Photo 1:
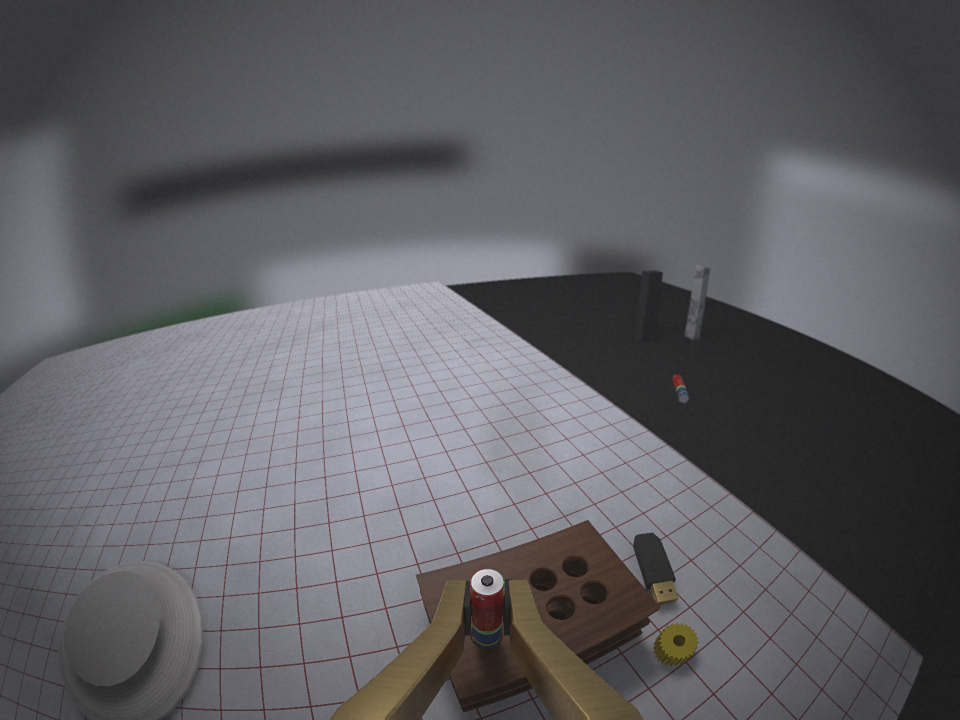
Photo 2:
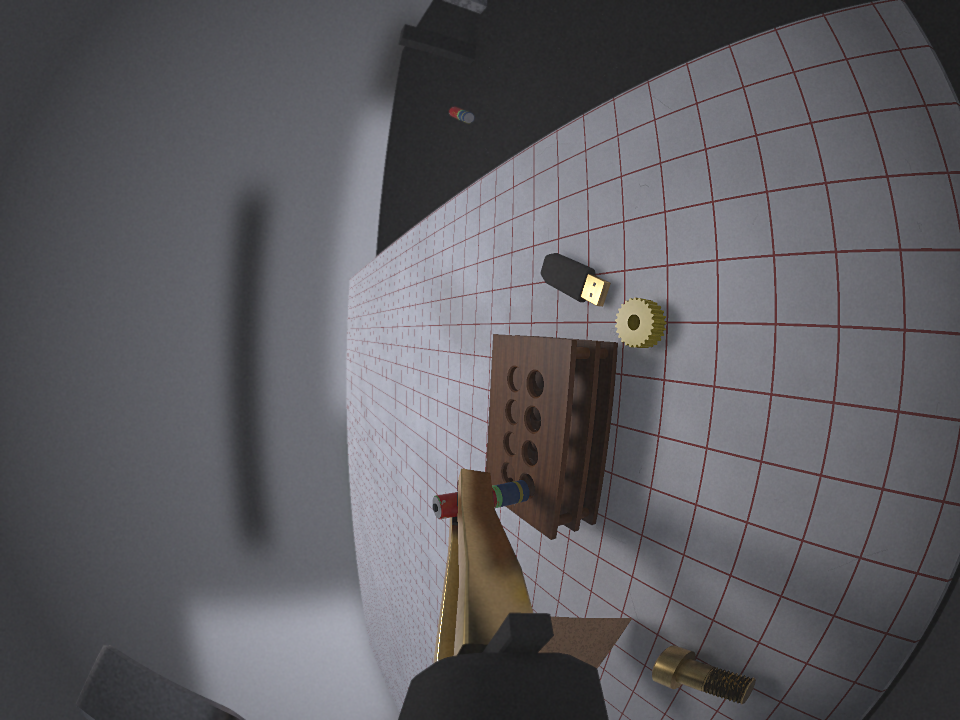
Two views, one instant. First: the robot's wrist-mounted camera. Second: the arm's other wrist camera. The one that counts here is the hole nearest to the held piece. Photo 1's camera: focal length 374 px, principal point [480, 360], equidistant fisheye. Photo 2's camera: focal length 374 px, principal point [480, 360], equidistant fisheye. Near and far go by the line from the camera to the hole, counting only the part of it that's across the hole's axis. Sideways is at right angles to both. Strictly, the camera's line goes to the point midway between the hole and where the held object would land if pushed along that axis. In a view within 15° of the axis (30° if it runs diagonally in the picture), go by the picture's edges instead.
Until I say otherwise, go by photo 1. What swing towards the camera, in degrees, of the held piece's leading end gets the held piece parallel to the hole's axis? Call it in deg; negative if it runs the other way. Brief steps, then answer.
Leading end at [487, 637]
30 mm back along its center line: [487, 603]
If it were straight, that would be at [487, 603]
The difference has a component of 0.0 px further from the camera
At about 2.54 px/mm, that's 0.0 / 2.54 = 0.0 mm
Its back end leans asin(0.0 / 30) = 0° that way
=> 0

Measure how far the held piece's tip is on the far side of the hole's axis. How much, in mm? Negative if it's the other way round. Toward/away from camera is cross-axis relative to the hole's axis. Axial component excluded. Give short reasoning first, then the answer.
Photo 1: leading end at [487, 637], hole at [487, 635]
Photo 2: leading end at [523, 490], hole at [526, 485]
Let g be the gap along the axis, d the offset away from photo 1's camera, and s the offset to the right in photo 1
s ≈ 0.1 mm
In photo 1 it looks -1.0 mm out along the axis: 0.4 g + 0.92 d = -1.0
In photo 2 it looks 1.9 mm out along the axis: 0.83 g + 0.36 d - 0.43 s = 1.9
Solving: g = 3.5 mm, d = -2.6 mm
=> -2.6

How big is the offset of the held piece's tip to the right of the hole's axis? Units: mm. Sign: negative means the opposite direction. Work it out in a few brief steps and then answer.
Leading end at [487, 637], hole at [487, 635]
Gap along the axis ≈ 3.5 mm
Pushed straight in, it lands at [487, 640]
Its miss has a component of 0.2 px to the right
Scale that way ≈ 2.57 px/mm
Offset = 0.2 / 2.57 = 0.1 mm
=> +0.1
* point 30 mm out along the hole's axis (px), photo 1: [487, 601]
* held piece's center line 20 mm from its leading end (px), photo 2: [486, 498]
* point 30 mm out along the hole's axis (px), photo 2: [471, 497]
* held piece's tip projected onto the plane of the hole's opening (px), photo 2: [529, 489]

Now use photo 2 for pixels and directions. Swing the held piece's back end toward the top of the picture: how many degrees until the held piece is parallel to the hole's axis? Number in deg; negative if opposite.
0
